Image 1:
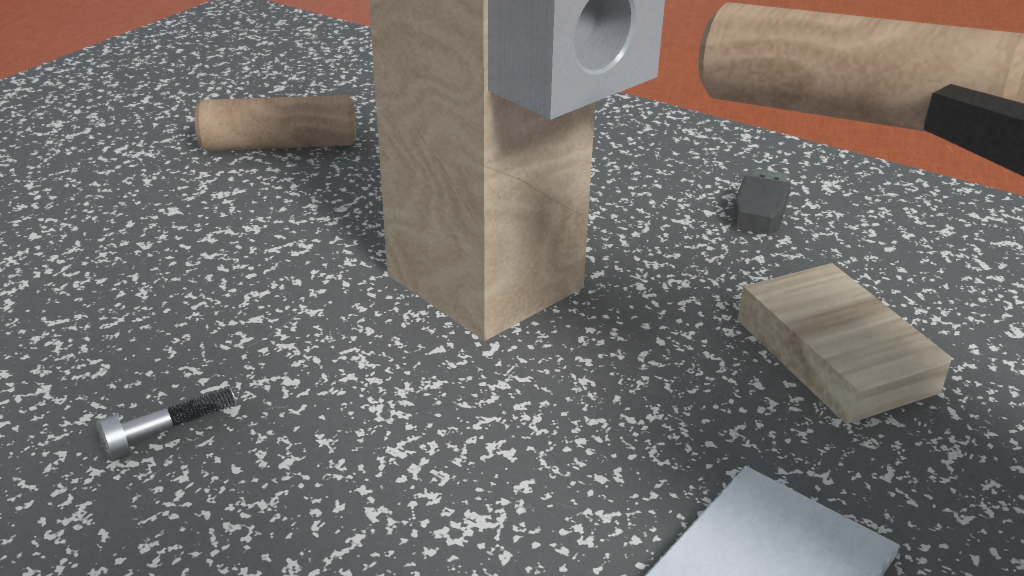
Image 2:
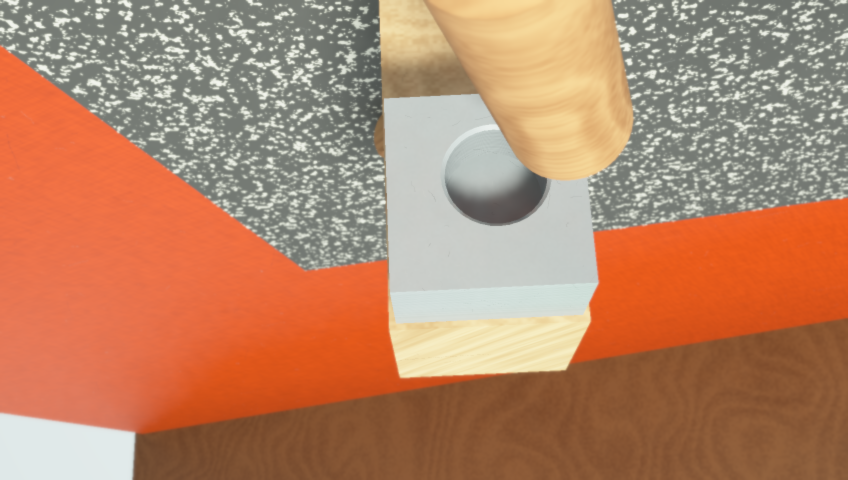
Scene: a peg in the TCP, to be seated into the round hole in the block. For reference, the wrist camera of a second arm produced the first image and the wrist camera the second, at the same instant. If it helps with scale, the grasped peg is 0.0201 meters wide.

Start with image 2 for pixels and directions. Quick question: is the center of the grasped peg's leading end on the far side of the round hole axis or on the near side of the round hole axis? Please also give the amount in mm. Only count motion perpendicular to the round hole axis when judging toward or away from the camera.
7 mm to the near side
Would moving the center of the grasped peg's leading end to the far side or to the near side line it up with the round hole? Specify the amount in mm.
7 mm to the far side
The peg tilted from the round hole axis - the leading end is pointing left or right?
Right
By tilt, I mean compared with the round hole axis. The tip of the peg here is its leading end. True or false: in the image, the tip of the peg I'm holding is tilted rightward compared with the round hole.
True
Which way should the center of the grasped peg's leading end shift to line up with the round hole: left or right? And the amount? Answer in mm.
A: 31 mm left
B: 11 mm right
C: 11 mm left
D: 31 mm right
C
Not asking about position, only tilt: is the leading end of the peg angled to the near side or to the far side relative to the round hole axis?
Far side
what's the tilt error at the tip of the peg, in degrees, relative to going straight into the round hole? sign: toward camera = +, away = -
-9°
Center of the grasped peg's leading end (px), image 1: (713, 50)
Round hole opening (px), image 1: (605, 30)
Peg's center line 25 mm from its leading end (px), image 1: (830, 65)
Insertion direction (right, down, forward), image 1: [-0.68, -0.42, 0.60]
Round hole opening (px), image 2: (496, 174)
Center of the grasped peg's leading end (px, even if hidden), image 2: (570, 123)
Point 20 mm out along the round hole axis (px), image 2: (500, 129)
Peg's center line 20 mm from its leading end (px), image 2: (551, 75)
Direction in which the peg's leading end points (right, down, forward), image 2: [0.27, 0.23, 0.94]
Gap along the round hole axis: 40 mm
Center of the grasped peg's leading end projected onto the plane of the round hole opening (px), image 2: (546, 214)
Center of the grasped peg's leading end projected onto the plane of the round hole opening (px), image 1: (580, 2)
